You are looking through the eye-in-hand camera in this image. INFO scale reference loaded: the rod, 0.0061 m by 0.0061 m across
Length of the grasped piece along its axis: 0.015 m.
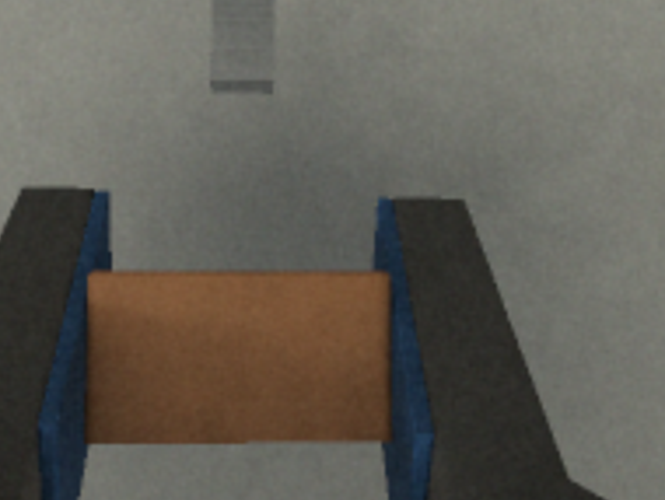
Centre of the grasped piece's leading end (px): (239, 280)
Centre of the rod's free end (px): (241, 86)
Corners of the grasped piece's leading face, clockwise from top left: (86, 271), (391, 271), (364, 288), (113, 288)
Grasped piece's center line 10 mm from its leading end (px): (239, 386)
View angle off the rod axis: 78°
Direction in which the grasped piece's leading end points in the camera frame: [0.00, -0.98, 0.20]
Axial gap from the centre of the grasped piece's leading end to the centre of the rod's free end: 18.5 mm
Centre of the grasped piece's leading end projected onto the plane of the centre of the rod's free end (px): (244, 93)
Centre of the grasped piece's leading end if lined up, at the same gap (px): (237, 278)
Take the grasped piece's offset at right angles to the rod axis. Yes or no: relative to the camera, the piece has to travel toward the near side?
Yes
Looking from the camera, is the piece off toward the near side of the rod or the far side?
Far side
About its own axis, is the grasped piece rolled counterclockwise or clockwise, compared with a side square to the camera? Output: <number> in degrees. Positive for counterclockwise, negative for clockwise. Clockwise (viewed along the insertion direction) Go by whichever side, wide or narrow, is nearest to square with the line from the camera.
0
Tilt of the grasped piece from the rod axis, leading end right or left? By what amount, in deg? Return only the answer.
Left, 1°
